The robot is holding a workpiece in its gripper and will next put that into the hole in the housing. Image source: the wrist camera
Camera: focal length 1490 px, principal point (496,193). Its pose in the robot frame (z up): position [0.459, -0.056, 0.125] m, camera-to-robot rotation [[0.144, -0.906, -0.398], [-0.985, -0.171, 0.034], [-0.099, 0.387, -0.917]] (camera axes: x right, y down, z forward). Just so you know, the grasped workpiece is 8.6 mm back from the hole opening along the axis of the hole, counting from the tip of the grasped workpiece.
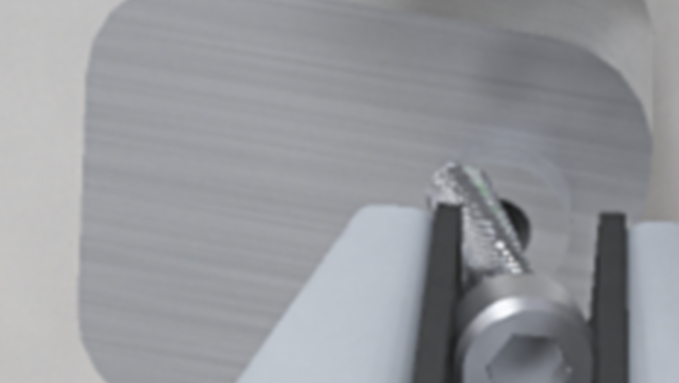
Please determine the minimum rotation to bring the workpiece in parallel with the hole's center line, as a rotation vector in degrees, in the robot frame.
[-12, -9, 0]
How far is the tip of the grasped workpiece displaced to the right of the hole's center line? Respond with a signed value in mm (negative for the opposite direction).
-4.2
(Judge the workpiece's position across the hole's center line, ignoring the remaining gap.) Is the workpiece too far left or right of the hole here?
left
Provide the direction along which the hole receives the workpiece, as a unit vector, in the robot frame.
[0.00, 0.00, -1.00]
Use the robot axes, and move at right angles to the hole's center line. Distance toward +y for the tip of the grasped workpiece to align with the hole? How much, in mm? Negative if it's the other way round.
-3.5
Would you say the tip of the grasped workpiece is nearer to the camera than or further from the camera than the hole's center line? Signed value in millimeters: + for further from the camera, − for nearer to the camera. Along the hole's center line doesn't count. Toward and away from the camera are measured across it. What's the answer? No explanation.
-6.6
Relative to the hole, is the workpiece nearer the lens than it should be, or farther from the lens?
Nearer
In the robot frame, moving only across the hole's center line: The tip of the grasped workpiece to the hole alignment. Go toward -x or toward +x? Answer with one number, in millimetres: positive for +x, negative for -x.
-7.0
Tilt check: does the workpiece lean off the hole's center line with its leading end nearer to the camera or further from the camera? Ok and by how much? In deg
further, 10°
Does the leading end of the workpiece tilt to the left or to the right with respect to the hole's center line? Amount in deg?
left, 11°
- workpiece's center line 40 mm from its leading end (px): (526,364)
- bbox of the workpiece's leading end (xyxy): [426, 161, 491, 224]
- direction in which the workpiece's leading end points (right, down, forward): [-0.13, -0.27, 0.95]
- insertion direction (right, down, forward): [0.10, -0.39, 0.92]
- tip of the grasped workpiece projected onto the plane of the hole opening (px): (469,157)
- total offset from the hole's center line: 7.8 mm
